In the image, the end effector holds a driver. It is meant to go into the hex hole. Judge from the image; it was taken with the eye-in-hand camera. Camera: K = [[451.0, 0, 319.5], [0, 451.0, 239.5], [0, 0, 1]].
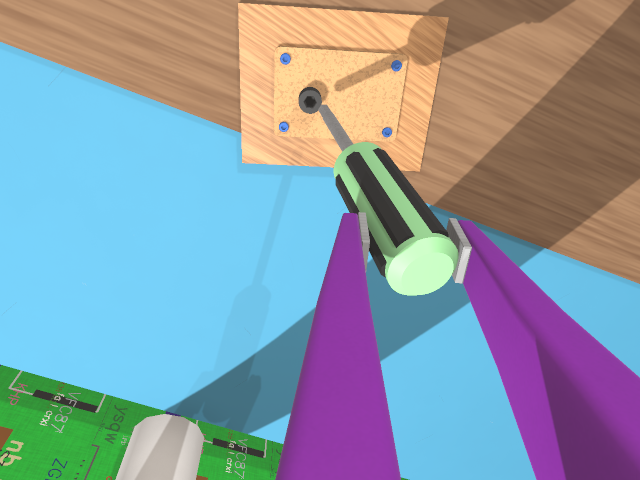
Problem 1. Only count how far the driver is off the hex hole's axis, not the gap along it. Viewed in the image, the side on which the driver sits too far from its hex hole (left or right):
Right
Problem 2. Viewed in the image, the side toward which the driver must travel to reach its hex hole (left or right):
Left
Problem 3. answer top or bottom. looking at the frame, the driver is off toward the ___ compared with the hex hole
bottom
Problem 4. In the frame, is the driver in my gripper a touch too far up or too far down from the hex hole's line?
down
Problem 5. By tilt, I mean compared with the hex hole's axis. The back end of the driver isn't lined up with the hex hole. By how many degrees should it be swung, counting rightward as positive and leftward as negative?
-11°
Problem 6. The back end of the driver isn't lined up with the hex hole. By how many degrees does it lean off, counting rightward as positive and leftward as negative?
+11°
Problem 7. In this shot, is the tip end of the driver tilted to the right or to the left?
It's tilted to the left.
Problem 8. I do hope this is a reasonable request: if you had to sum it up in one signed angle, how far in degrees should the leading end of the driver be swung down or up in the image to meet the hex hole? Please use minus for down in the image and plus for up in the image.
-6°
